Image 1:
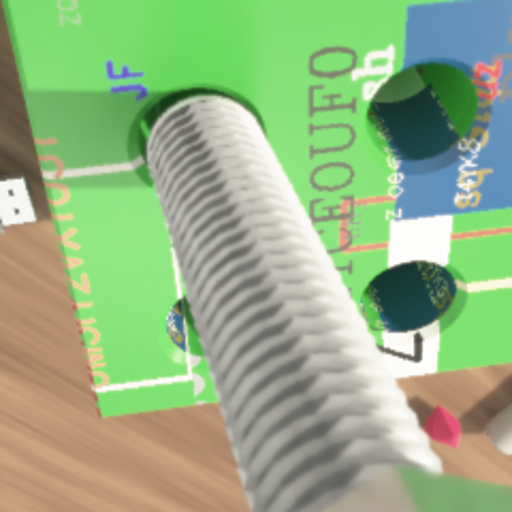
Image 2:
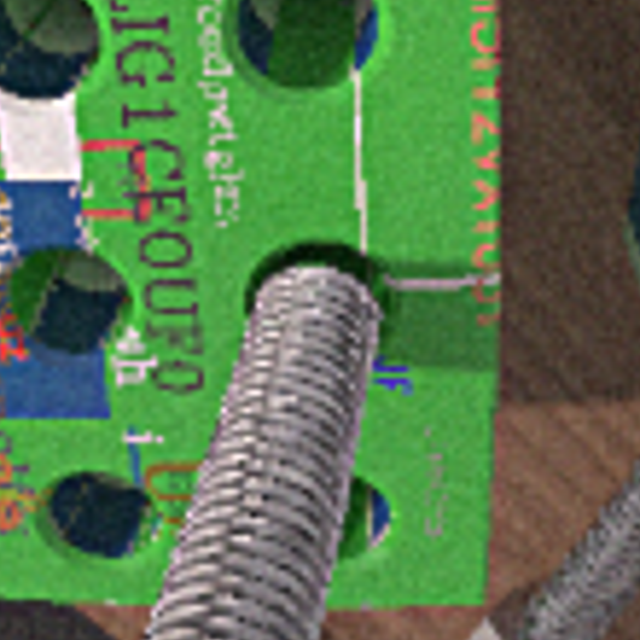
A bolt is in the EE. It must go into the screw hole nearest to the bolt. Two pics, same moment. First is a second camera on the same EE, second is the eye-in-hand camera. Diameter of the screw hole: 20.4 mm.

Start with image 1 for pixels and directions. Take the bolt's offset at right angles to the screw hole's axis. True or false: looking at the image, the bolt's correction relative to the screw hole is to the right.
False

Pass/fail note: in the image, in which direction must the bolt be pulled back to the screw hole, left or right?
Left

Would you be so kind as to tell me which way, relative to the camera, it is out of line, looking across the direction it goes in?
Toward the camera

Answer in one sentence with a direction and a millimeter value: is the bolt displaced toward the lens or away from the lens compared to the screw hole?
It is displaced 0.8 mm toward the lens.

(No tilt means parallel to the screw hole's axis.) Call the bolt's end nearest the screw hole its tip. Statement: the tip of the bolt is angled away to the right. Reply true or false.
false

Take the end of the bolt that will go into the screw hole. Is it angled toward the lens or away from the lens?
Away from the lens

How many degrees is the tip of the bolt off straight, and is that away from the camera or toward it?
5.3°, away from the camera
